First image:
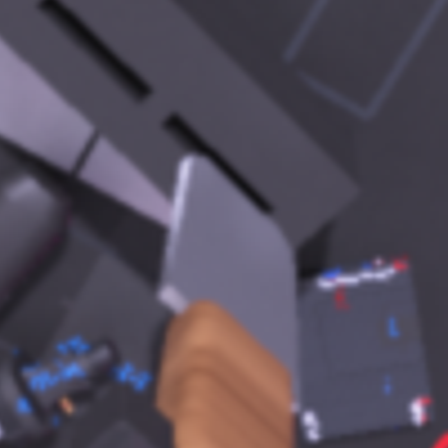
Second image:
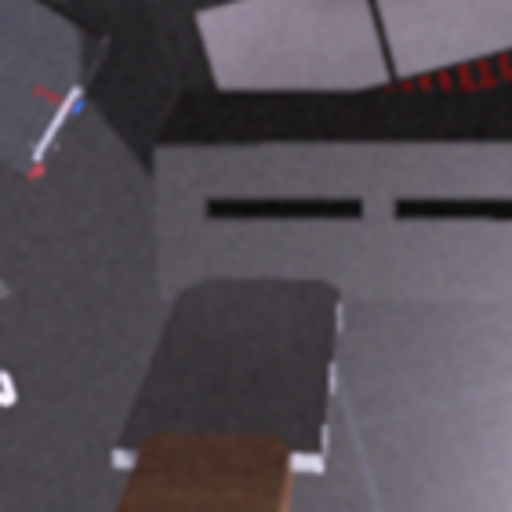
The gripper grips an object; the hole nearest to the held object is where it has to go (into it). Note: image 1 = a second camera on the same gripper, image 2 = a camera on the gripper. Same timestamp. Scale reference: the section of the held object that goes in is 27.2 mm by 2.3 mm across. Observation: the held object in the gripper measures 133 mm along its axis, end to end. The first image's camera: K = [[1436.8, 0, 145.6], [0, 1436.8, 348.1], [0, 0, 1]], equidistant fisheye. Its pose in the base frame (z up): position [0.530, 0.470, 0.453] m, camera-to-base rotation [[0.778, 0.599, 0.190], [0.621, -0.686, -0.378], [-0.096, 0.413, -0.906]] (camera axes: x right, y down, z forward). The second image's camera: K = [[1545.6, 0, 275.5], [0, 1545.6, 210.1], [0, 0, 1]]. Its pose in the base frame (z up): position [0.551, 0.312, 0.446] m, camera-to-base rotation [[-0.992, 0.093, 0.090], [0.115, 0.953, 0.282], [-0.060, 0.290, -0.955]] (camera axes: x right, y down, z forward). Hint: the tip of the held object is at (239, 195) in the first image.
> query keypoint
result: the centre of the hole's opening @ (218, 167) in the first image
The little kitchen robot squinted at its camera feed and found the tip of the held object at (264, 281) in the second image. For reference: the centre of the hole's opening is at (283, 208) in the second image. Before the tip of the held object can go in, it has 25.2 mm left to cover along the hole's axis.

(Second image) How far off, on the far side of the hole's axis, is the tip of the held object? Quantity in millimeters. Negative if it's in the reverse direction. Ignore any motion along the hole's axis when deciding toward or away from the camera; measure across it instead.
6
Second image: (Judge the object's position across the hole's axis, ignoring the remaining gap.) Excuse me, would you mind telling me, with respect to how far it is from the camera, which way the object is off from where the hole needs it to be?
Too far from the camera
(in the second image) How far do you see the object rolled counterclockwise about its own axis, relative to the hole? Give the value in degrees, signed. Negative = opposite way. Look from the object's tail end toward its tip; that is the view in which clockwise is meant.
0
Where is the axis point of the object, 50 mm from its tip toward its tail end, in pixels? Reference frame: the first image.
(233, 299)
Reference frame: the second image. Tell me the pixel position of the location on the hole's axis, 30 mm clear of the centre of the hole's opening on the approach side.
(273, 260)
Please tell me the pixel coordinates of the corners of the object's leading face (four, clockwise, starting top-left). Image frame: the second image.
(206, 277), (322, 279), (322, 285), (207, 284)
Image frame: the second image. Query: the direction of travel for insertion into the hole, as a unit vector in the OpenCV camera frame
[0.06, -0.29, 0.96]
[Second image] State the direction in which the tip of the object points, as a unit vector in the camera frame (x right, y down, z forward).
[0.08, -0.29, 0.95]
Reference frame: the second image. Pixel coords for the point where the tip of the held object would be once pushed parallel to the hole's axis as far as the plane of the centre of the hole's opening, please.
(273, 236)
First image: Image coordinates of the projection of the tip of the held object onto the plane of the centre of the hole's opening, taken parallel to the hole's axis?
(243, 156)
